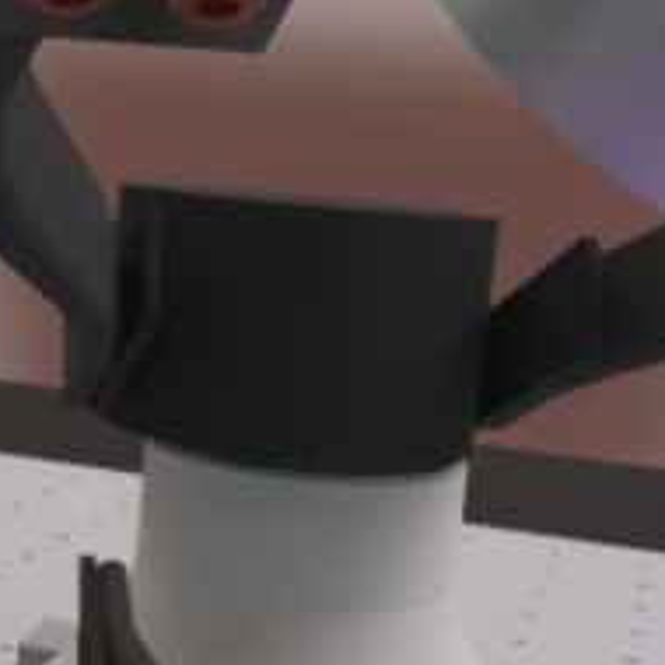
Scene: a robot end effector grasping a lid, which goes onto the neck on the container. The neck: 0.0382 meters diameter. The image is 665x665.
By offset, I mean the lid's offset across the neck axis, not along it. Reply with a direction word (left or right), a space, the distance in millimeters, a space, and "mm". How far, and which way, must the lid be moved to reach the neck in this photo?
right 2.8 mm
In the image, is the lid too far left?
Yes
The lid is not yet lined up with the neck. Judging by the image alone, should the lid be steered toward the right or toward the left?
Toward the right
